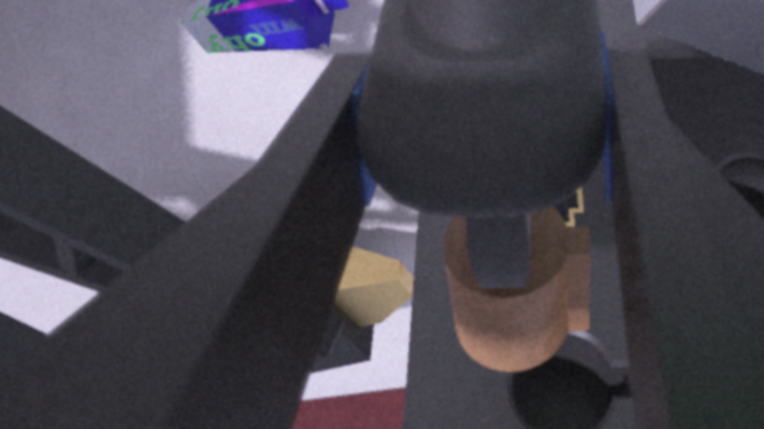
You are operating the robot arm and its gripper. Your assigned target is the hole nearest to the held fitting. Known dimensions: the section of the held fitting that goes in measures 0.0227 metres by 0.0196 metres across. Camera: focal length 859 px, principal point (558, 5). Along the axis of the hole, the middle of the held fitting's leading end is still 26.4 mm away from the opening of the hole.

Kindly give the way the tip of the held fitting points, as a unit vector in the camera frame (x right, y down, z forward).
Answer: [0.01, 0.77, 0.63]
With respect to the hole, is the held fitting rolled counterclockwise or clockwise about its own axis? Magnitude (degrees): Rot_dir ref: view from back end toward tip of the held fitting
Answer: 2.3° clockwise
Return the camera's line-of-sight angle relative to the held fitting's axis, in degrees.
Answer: 30.8
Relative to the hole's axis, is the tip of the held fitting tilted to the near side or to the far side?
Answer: Near side
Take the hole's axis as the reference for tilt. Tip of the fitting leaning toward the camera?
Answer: Yes
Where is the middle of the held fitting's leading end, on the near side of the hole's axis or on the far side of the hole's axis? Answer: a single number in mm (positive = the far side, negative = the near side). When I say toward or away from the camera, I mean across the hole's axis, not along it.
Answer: 0.9
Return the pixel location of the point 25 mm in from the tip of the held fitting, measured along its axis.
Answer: (505, 230)
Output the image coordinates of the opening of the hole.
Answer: (562, 382)
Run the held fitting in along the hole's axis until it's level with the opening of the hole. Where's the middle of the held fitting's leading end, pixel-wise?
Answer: (516, 378)
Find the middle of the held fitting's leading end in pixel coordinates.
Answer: (513, 319)
